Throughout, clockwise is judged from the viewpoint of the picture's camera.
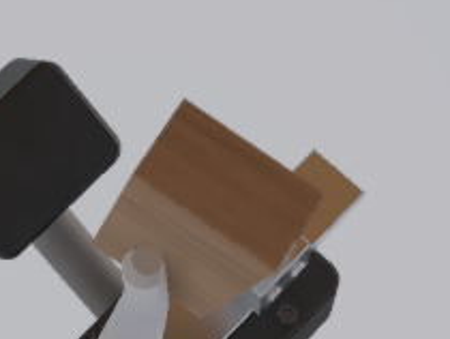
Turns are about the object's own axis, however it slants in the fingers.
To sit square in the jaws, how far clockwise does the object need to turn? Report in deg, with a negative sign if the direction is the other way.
10

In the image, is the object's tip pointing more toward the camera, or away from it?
toward
